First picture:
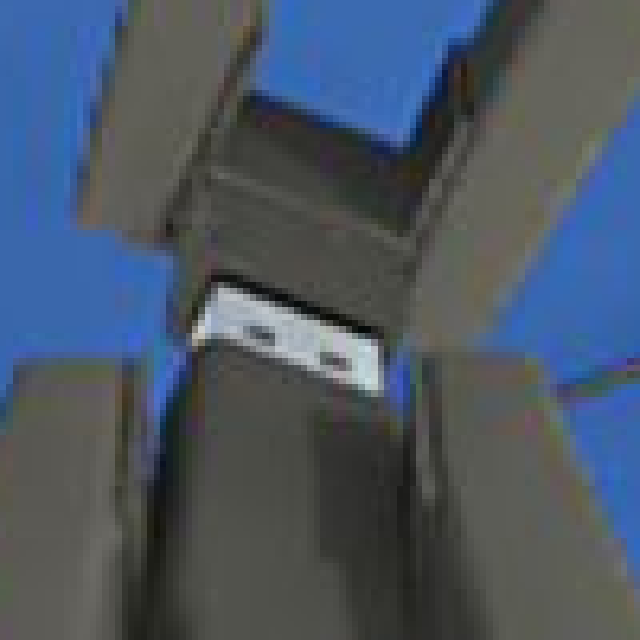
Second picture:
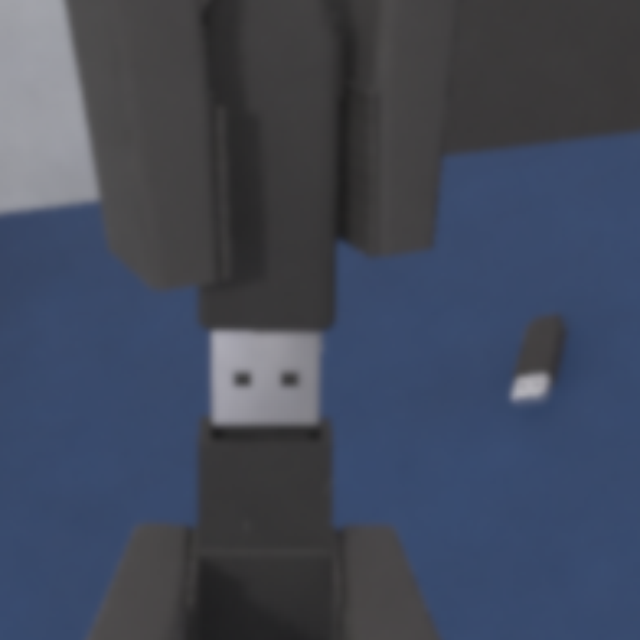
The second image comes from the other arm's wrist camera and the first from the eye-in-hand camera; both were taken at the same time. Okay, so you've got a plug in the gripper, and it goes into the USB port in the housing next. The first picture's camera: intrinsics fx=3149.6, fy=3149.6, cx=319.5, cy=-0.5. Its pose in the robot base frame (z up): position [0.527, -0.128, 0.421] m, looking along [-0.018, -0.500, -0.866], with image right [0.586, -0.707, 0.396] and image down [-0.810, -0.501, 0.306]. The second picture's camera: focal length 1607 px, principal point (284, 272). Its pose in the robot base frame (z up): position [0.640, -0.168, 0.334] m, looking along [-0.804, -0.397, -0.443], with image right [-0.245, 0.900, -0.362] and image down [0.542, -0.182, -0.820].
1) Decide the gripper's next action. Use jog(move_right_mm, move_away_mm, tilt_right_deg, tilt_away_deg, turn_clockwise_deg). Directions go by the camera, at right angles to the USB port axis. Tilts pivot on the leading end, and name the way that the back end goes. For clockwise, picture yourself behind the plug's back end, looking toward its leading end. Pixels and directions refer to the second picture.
jog(0.0, 0.1, 0, 0, 0)

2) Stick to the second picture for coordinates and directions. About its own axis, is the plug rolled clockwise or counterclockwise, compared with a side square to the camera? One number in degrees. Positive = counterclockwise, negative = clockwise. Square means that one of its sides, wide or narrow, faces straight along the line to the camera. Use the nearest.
0

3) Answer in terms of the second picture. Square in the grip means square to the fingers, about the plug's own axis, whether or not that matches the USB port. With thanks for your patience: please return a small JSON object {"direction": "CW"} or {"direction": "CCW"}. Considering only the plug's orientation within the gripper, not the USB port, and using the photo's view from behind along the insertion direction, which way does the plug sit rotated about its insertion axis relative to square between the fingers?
{"direction": "CW"}
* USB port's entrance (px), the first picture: (285, 331)
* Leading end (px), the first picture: (285, 340)
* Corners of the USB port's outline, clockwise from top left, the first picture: (214, 268), (384, 331), (356, 393), (187, 330)
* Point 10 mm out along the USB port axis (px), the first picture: (283, 396)
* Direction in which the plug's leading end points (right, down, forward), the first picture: [0.00, -0.33, 0.95]
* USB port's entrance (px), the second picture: (265, 430)
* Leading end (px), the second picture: (265, 417)
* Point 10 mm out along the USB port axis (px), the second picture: (266, 349)
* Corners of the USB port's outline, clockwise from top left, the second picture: (211, 421), (320, 421), (321, 440), (209, 439)
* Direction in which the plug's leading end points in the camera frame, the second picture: [-0.01, 0.94, 0.33]
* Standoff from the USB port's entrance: 2 mm
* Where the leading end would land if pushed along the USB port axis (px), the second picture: (265, 430)
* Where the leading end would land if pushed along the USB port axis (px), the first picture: (286, 329)
